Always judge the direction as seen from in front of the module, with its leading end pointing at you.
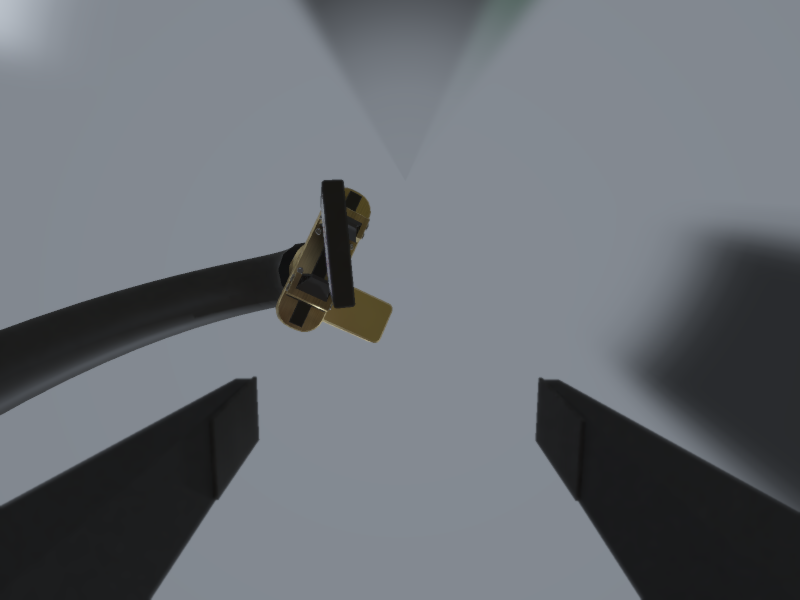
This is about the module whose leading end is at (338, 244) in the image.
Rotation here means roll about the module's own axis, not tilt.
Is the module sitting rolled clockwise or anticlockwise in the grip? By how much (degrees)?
Anticlockwise, 30°
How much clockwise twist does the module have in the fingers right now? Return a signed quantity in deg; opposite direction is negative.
-30
